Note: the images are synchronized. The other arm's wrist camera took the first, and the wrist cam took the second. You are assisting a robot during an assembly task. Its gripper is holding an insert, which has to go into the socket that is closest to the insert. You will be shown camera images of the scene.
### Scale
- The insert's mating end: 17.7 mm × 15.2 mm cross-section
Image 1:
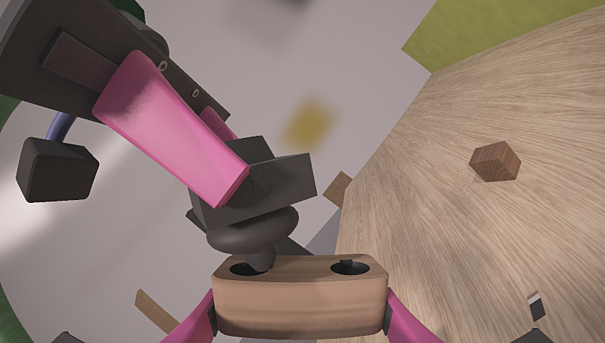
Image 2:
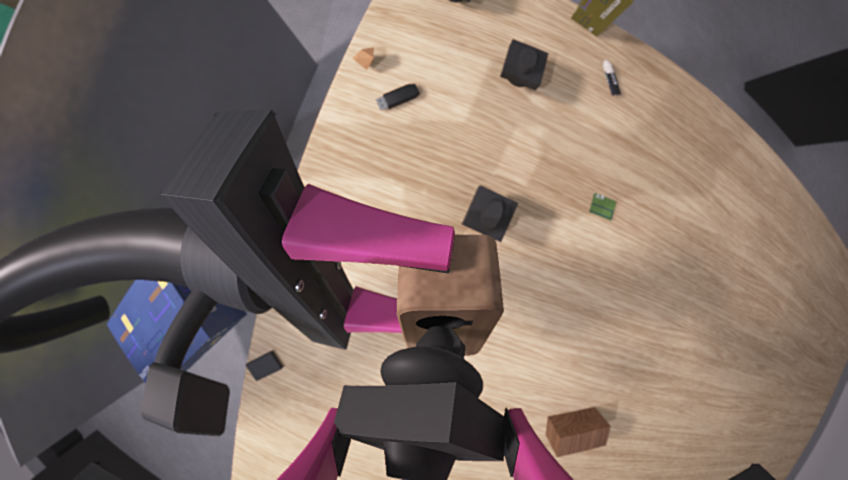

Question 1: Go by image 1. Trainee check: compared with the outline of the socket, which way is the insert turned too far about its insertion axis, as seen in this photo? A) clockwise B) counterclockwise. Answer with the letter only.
B
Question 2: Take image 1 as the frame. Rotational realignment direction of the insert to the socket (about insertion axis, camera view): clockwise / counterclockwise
clockwise
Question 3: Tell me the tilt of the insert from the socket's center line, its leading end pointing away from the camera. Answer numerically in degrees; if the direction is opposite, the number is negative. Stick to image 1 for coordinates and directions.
5.9
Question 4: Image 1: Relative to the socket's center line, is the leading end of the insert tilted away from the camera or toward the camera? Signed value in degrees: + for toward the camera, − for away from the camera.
-5.9
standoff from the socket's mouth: 1.1 mm
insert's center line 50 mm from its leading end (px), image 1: (235, 150)
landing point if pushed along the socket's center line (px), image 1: (264, 269)
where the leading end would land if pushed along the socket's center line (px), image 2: (439, 328)
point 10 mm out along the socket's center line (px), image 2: (441, 351)
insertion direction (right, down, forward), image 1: [0.01, 1.00, -0.03]
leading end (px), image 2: (439, 331)
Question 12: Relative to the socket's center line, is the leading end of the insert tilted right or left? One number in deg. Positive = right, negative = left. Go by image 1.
12.3
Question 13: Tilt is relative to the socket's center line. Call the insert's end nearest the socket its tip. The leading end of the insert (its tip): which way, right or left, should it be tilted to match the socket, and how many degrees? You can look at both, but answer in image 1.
Left, 12.3°
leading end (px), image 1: (264, 266)
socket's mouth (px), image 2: (440, 323)
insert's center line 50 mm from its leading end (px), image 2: (418, 470)
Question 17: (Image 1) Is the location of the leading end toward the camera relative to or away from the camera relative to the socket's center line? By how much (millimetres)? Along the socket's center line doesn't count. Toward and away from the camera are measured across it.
toward, 1.5 mm
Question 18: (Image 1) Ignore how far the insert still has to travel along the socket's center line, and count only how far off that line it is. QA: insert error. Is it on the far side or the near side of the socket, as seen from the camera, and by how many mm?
Near side, 1.5 mm
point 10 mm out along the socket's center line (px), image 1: (248, 246)
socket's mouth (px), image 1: (249, 268)
